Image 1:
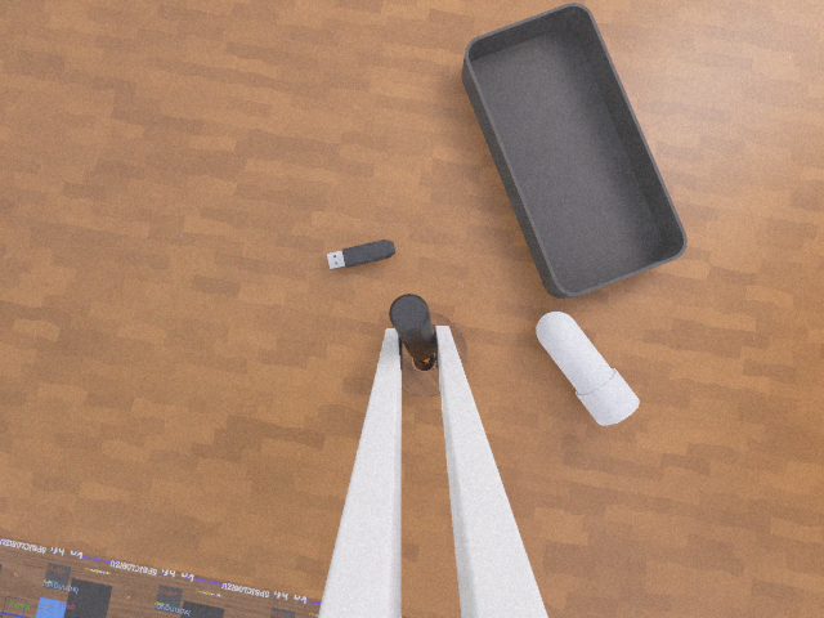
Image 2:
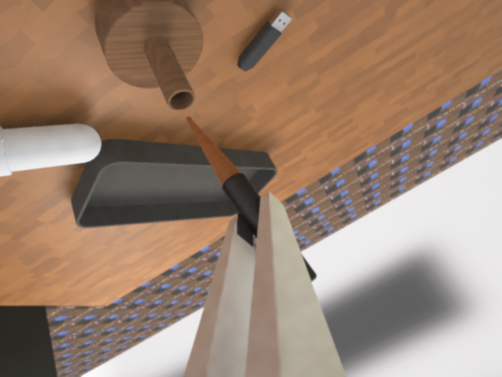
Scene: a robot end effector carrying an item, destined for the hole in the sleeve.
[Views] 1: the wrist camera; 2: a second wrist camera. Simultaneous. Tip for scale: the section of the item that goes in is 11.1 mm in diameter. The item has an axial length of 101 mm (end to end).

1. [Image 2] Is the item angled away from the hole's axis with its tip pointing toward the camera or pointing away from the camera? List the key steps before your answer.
If it were straight, the item would be seen about 50° from end-on
It's seen about 60° from end-on
Its back end leans 60 - 50 = 10° away from the camera, so its tip points toward the camera
Answer: Toward

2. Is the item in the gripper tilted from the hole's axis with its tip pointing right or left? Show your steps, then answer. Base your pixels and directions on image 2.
Tip at [187, 117]
50 mm back along its center line: [241, 193]
If it were straight, that would be at [224, 196]
The difference has a component of 17.0 px right
At about 2.14 px/mm, that's 17.0 / 2.14 = 7.9 mm
Its back end leans asin(7.9 / 50) = 9° that way, so its tip points left
Answer: Left
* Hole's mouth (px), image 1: [424, 360]
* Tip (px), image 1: [426, 360]
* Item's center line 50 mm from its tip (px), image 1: [420, 343]
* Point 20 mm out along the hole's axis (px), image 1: [424, 362]
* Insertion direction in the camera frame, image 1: [0.01, 0.06, 1.00]
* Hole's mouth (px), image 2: [181, 100]
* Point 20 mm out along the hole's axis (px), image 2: [194, 128]
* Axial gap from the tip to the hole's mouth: 11.3 mm
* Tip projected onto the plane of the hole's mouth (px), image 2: [180, 102]
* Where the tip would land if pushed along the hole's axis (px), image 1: [426, 359]

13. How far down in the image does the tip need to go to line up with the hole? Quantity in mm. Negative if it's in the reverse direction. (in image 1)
0.3
